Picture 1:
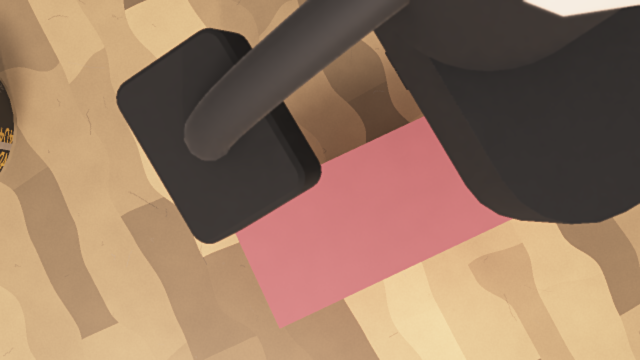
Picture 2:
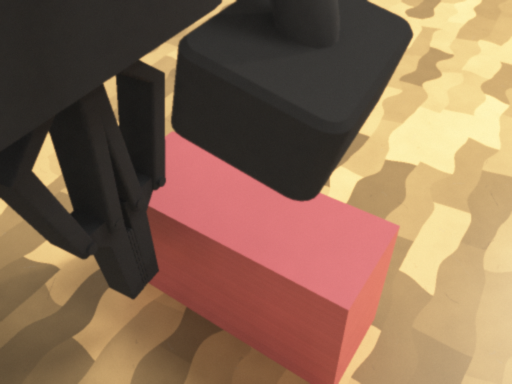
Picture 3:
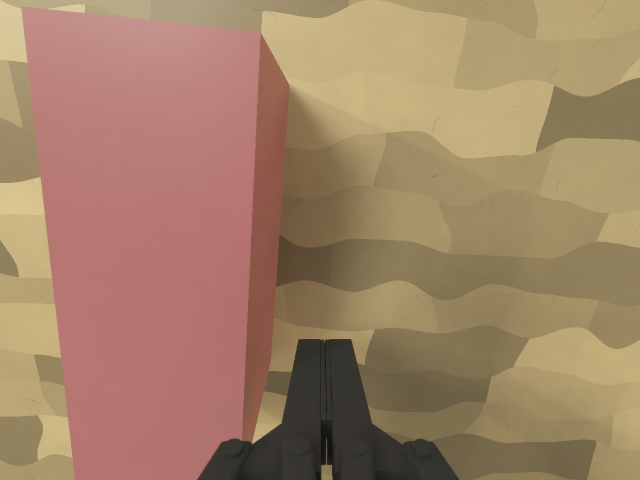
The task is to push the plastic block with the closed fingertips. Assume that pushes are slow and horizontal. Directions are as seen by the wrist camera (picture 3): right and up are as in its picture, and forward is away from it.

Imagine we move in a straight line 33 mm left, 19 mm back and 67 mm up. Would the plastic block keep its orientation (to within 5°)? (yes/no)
no

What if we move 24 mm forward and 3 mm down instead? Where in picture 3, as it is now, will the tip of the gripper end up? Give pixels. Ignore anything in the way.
[324, 345]

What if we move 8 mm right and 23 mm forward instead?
[342, 340]

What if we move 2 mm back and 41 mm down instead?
[324, 471]
